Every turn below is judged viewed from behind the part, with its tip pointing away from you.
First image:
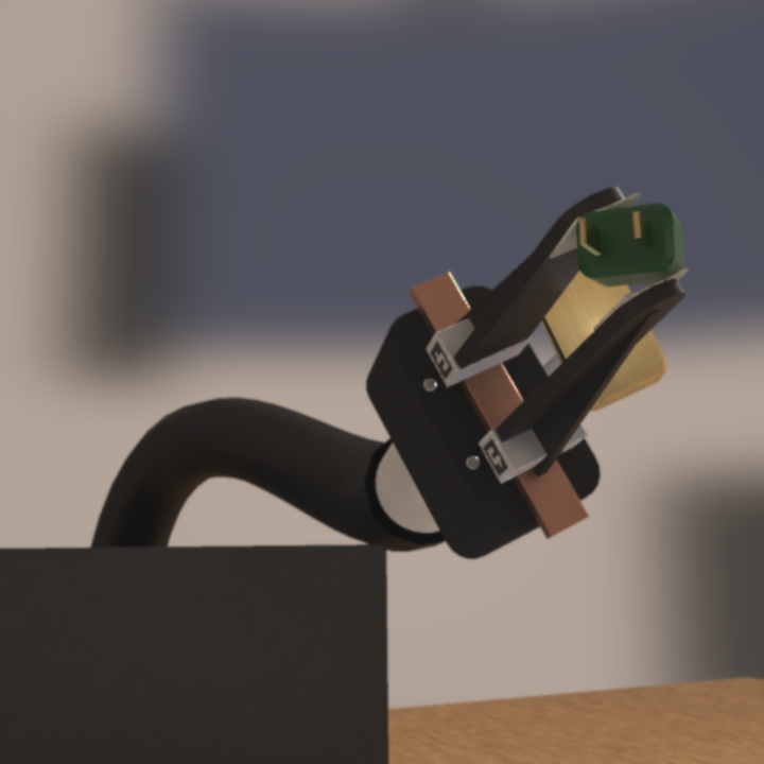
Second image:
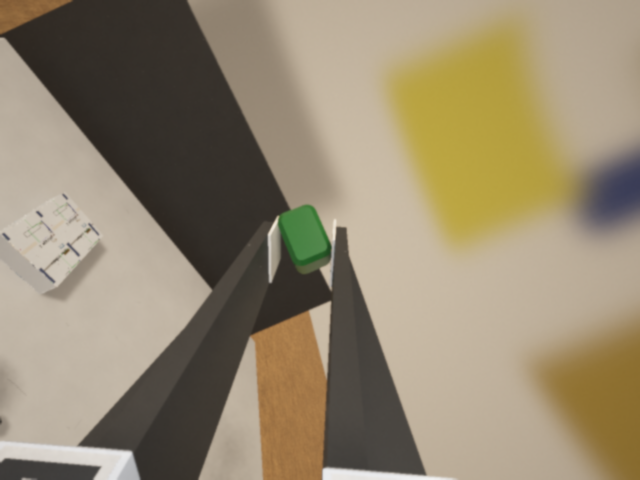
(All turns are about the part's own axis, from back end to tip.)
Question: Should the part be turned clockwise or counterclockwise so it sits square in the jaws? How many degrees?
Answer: clockwise, 27°

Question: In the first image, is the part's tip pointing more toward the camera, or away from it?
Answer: toward

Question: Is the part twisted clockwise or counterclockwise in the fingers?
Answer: counterclockwise
